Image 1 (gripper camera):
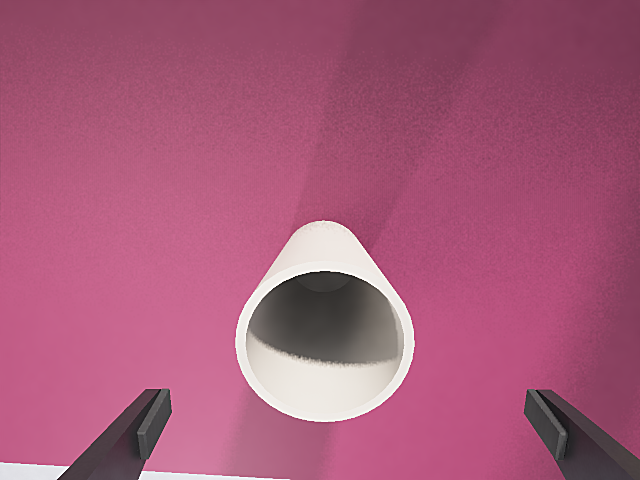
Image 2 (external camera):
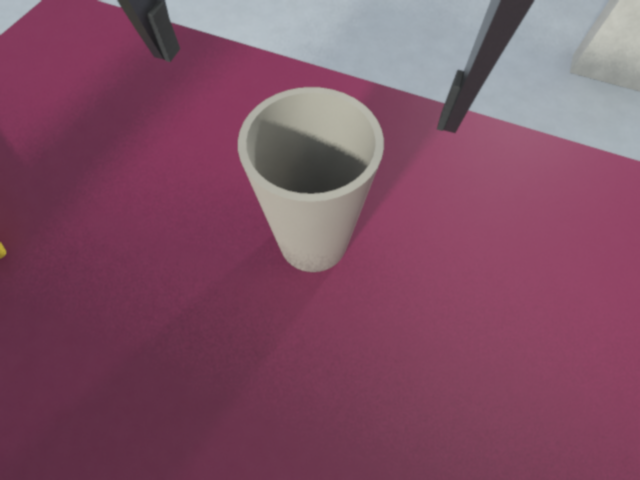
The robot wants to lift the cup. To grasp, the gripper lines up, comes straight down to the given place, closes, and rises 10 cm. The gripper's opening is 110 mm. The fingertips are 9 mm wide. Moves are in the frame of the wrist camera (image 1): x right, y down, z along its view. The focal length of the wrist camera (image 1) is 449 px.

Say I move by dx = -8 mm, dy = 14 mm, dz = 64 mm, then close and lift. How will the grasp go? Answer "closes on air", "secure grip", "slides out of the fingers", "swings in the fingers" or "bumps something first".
slides out of the fingers

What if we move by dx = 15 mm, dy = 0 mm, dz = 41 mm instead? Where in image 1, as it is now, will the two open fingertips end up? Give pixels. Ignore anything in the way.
(241, 363) and (514, 364)

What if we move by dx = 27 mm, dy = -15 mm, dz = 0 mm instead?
(256, 352) and (609, 353)

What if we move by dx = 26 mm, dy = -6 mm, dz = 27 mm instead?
(265, 357) and (562, 357)
